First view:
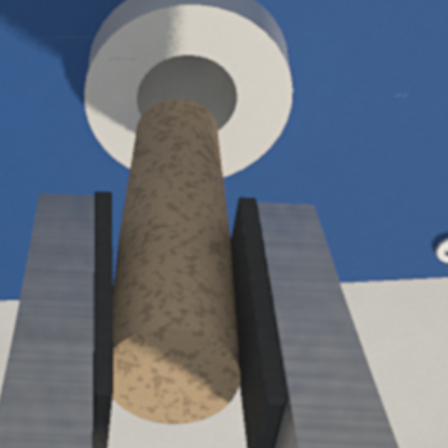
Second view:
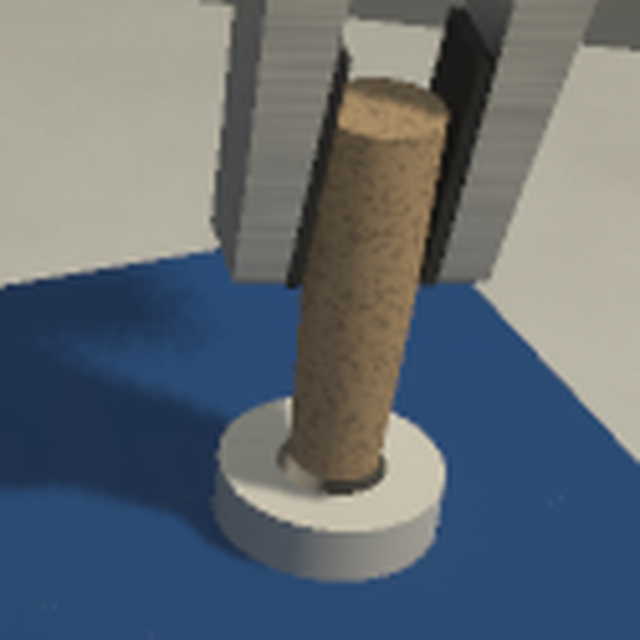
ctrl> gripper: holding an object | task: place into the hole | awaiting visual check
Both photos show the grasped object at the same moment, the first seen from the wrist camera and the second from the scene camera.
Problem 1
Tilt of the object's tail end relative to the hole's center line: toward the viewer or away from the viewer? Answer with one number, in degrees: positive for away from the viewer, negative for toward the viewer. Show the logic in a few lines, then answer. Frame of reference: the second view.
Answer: If it were straight, the object would be seen about 55° from end-on
It's seen about 55° from end-on
Its tail end leans 55 - 55 = 0°
Answer: 0

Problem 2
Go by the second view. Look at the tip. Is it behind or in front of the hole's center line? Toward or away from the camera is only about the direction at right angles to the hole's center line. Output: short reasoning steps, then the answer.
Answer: The second view: tip at (334, 453), hole at (331, 461)
The first view: tip at (176, 134), hole at (186, 99)
Let g be the gap along the axis, d the offset away from the second view's camera, and s the offset to the right in the second view
s ≈ 0.2 mm
In the second view it looks 0.9 mm out along the axis: 0.81 g + 0.58 d = 0.9
In the first view it looks 4.1 mm out along the axis: 0.51 g - 0.77 d + 0.37 s = 4.1
Solving: g = 3.3 mm, d = -3.0 mm
Answer: in front
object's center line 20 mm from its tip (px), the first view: (174, 239)
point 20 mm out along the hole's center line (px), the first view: (185, 198)
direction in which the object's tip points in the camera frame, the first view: [0.13, -0.62, 0.77]
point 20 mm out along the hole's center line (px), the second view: (354, 300)
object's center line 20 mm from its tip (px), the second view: (358, 289)
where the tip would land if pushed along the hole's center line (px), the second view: (331, 478)
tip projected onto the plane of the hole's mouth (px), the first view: (177, 119)

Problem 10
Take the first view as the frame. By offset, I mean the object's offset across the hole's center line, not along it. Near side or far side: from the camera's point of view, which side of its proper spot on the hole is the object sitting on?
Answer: Far side
